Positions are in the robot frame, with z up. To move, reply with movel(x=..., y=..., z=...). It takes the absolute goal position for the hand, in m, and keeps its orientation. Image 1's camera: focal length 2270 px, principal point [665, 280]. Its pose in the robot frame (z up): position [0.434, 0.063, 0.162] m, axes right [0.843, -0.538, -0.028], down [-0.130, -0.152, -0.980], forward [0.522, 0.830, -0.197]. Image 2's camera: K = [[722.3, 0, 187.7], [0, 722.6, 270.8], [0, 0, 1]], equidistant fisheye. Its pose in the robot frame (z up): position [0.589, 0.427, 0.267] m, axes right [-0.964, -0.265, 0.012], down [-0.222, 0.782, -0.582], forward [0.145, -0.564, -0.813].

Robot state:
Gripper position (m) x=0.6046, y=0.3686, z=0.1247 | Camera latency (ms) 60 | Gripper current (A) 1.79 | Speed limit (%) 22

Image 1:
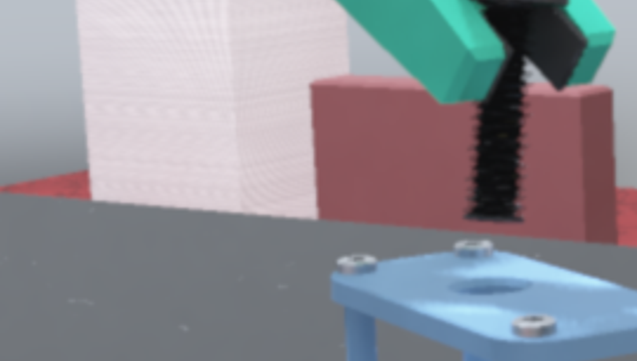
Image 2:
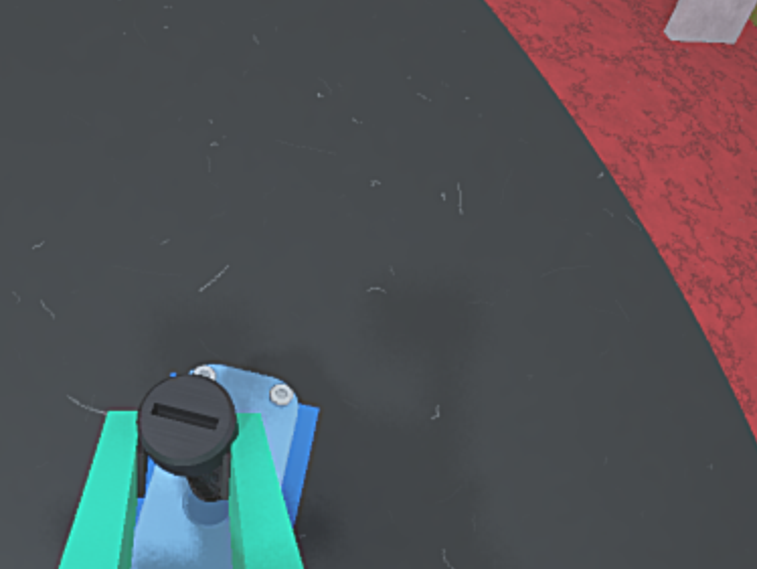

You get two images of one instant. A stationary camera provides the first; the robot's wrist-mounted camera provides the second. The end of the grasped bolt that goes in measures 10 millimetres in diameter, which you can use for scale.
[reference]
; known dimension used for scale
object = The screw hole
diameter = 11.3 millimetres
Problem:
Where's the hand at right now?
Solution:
x=0.6046, y=0.3686, z=0.1247
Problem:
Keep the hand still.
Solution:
movel(x=0.6046, y=0.3686, z=0.1247)
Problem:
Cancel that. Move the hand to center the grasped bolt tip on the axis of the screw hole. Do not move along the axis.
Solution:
movel(x=0.6043, y=0.3701, z=0.1247)
